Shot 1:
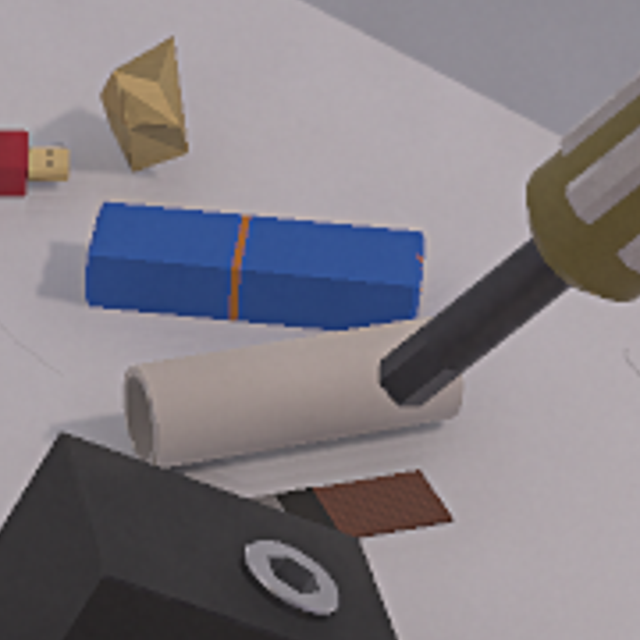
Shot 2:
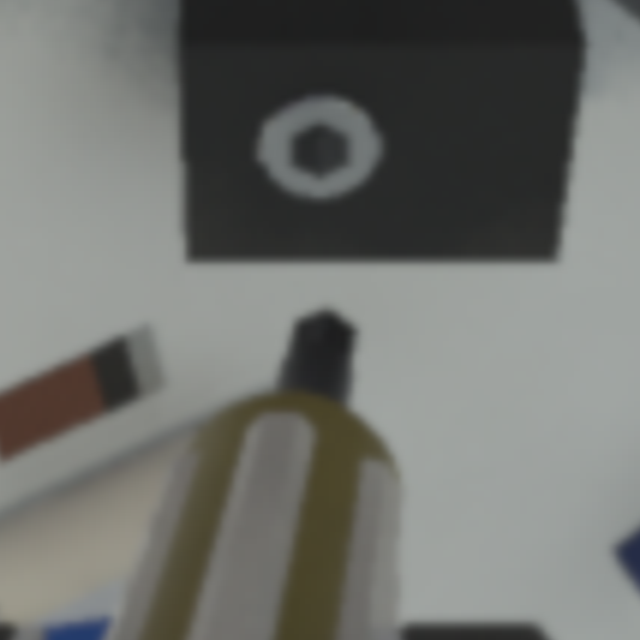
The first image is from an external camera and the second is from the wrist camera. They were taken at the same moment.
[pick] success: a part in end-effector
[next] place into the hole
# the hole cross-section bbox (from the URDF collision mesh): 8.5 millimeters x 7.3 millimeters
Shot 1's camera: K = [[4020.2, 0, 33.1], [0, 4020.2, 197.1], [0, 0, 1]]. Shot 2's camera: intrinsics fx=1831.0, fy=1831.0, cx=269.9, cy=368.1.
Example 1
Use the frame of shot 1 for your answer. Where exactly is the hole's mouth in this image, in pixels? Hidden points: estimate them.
x=293, y=574
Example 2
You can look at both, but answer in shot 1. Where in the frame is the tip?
x=397, y=385
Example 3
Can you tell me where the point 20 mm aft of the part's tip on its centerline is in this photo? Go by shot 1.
x=498, y=304
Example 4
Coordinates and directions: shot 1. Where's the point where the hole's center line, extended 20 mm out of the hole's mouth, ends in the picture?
x=370, y=458
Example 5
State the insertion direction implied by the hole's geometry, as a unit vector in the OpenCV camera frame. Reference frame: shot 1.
[-0.47, 0.79, 0.40]
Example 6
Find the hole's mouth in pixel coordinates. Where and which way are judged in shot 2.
x=320, y=150
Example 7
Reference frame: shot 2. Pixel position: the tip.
x=324, y=338
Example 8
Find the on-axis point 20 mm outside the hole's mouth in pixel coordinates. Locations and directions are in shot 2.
x=323, y=254
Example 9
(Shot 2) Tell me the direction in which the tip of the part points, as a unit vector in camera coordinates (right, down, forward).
[0.11, -0.40, 0.91]
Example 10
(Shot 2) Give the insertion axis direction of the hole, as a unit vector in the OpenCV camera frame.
[0.00, -0.67, 0.74]
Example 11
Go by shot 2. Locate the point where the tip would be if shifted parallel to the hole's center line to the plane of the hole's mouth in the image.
x=319, y=181
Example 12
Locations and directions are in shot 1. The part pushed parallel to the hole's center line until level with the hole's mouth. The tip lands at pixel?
x=286, y=554
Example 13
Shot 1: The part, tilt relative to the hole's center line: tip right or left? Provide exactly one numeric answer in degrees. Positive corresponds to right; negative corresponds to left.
-15
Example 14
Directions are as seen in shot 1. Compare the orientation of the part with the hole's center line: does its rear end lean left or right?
right
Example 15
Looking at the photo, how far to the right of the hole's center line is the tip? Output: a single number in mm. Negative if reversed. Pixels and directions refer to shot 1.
-2.3
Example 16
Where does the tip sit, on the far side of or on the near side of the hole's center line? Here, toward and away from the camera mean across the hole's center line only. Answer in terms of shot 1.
far side
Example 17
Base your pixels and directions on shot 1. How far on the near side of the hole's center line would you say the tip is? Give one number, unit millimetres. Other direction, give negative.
-3.9
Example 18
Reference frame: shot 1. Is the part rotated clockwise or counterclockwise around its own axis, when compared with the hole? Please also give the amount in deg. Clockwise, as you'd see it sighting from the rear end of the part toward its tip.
6° clockwise
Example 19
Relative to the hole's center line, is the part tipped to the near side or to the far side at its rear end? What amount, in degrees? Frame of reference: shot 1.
13° to the near side
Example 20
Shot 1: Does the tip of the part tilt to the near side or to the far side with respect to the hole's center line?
far side
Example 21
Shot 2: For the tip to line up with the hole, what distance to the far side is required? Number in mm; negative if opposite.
-4.5
